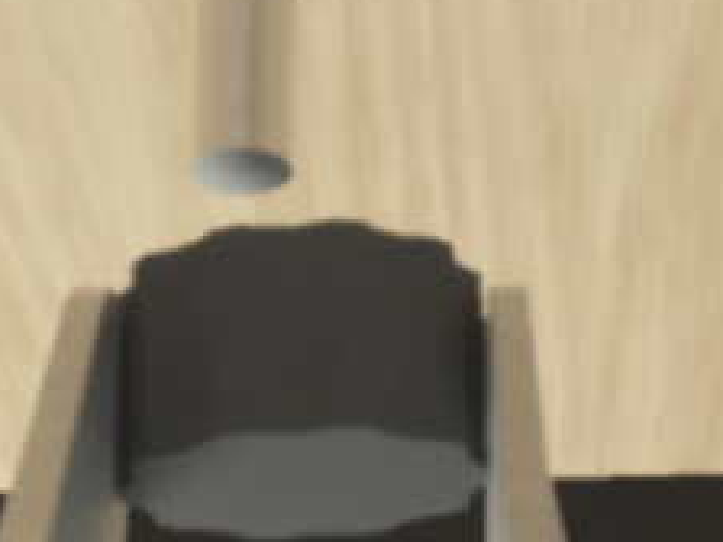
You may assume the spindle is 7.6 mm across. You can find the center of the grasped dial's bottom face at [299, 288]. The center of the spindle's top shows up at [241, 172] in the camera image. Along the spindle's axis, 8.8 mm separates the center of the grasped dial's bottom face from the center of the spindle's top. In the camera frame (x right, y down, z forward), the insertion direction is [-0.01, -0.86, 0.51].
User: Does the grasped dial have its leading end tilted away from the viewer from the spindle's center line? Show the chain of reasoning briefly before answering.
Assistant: Leading end at [299, 288]
10 mm back along its center line: [304, 424]
If it were straight, that would be at [298, 421]
The difference has a component of 2.8 px away from the viewer
At about 5.28 px/mm, that's 2.8 / 5.28 = 0.5 mm
Its back end leans asin(0.5 / 10) = 3° that way, so its leading end points toward the viewer
=> No

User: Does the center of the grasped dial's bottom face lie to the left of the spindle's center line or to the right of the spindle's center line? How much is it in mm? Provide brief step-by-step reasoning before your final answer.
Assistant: Leading end at [299, 288], spindle at [241, 172]
Gap along the axis ≈ 8.8 mm
Pushed straight on, it lands at [300, 177]
Its miss has a component of 59.6 px to the right
Scale that way ≈ 13.8 px/mm
Offset = 59.6 / 13.8 = 4.3 mm
=> Right, 4.3 mm

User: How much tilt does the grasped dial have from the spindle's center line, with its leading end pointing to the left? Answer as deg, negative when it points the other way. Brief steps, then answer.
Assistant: Leading end at [299, 288]
10 mm back along its center line: [304, 424]
If it were straight, that would be at [298, 421]
The difference has a component of 6.1 px to the right
At about 14.54 px/mm, that's 6.1 / 14.54 = 0.4 mm
Its back end leans asin(0.4 / 10) = 2° that way, so its leading end points to the left
=> +2

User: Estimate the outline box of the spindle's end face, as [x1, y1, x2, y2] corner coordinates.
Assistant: [189, 148, 293, 195]

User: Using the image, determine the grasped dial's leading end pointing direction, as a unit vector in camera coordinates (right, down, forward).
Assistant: [-0.05, -0.89, 0.46]

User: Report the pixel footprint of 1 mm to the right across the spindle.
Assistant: 13.8

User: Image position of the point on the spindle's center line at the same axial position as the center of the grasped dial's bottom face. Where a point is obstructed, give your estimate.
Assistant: [238, 283]

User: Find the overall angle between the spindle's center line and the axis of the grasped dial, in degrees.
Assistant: 4 deg
